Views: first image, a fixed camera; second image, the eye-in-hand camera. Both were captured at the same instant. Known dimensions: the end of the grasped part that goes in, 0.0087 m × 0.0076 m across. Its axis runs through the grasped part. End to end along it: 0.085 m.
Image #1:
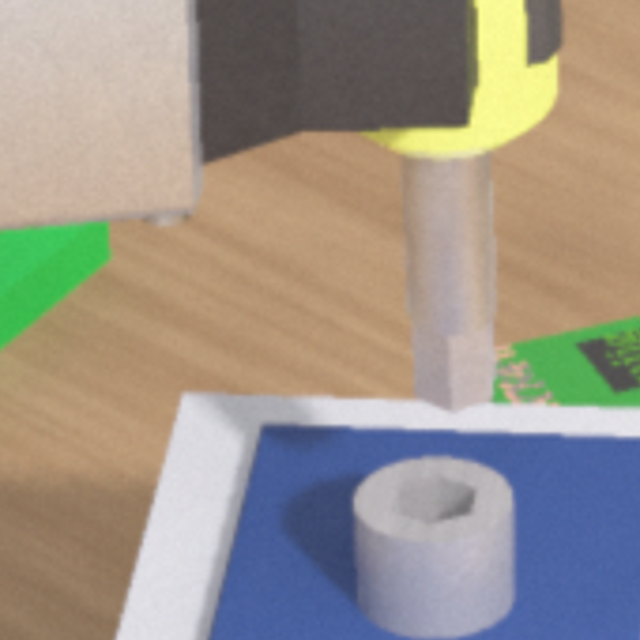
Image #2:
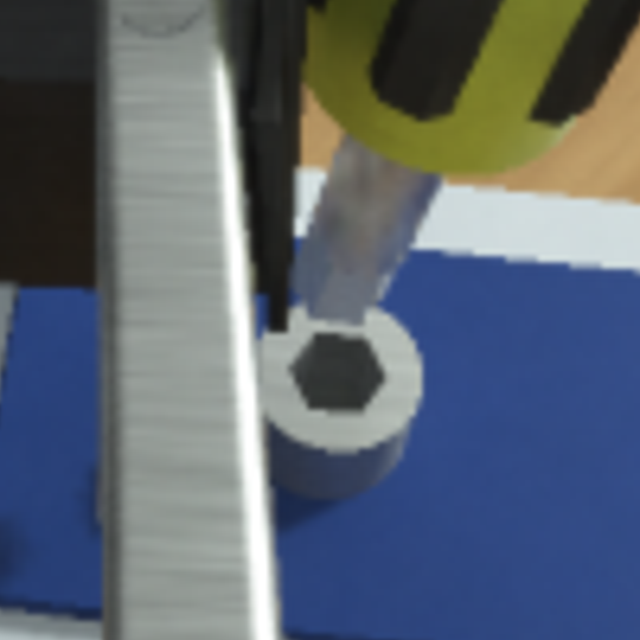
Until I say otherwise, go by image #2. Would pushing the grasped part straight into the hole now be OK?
No. Tilt the grasped part's upper end 6.4 degrees left, pivoting on its tip. Shift the grasped part 2 mm right and 2 mm closer to the camera. Then push it straight in.
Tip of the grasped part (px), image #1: (455, 390)
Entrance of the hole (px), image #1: (433, 499)
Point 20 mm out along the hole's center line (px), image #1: (429, 327)
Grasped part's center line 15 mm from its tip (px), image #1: (450, 268)
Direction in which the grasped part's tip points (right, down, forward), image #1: [-0.02, 0.79, 0.61]
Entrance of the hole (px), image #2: (338, 372)
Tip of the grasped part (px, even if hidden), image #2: (335, 287)
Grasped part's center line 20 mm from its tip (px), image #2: (388, 167)
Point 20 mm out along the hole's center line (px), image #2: (362, 265)
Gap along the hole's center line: 12 mm
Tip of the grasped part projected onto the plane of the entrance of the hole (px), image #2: (322, 349)
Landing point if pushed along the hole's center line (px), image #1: (457, 491)
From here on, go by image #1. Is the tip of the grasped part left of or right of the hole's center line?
Right
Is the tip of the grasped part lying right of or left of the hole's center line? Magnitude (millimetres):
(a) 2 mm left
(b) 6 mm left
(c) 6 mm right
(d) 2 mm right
d
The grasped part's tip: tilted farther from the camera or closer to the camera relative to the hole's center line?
Farther
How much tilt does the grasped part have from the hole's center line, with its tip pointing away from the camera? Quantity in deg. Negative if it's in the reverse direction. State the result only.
+6.4
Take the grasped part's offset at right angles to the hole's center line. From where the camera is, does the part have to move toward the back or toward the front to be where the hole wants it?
front
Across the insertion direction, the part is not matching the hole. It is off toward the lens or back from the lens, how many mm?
Back from the lens, 1 mm.
